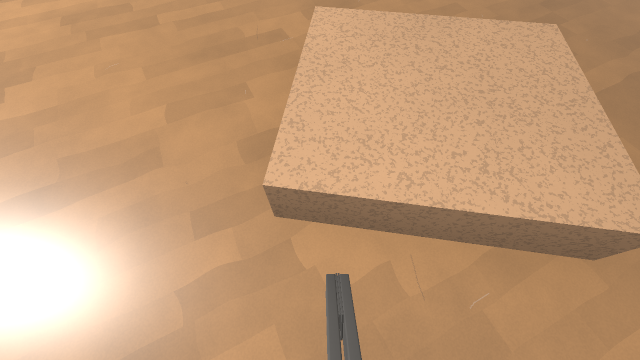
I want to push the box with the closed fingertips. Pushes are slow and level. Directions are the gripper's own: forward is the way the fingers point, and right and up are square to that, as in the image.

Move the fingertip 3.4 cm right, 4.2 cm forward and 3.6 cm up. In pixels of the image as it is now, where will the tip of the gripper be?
(402, 164)

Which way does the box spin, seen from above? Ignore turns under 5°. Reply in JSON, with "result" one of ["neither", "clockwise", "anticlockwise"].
{"result": "neither"}

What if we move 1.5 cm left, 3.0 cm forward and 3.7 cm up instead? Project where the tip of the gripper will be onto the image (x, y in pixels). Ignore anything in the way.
(299, 170)

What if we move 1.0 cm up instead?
(337, 261)
